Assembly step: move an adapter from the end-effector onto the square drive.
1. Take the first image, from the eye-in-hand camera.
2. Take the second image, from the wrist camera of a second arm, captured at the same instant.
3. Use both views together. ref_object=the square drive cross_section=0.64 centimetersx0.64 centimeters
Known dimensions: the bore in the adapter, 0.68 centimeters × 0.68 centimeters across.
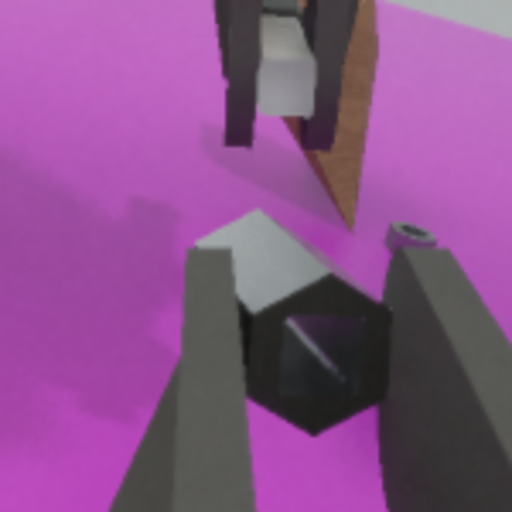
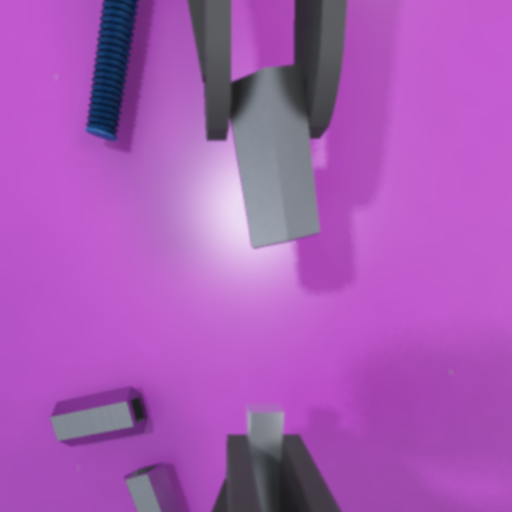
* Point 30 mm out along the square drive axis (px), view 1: [300, 145]
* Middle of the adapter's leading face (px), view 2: [284, 241]
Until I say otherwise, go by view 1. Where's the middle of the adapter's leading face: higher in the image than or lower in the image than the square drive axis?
Lower
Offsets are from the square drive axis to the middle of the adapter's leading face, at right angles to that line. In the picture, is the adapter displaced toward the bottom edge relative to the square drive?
Yes
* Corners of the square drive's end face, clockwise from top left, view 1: [260, 58], [316, 61], [312, 117], [257, 114]
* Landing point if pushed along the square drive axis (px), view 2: [277, 391]
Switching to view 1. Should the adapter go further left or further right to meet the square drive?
right
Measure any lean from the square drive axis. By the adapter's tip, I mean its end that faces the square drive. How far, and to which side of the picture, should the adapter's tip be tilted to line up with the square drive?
12° to the right
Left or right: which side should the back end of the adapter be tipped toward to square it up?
Left
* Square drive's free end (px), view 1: [286, 88]
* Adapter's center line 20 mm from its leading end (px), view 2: [266, 112]
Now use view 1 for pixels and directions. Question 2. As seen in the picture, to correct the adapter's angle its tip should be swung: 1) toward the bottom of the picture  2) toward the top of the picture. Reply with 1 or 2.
2
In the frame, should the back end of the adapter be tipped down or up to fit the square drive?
down
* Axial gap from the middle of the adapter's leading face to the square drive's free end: 27.9 mm
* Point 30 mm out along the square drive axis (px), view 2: [272, 222]
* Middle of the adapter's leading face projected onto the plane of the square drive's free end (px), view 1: [247, 204]
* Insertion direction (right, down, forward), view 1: [0.02, -0.38, 0.92]
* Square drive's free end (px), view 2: [265, 407]
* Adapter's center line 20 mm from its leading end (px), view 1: [306, 339]
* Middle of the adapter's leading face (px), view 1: [251, 278]
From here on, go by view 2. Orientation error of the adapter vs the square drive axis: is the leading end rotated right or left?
Right
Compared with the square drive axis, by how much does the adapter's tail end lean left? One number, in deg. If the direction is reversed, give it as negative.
+12
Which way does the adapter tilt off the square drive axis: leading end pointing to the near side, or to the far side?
Far side
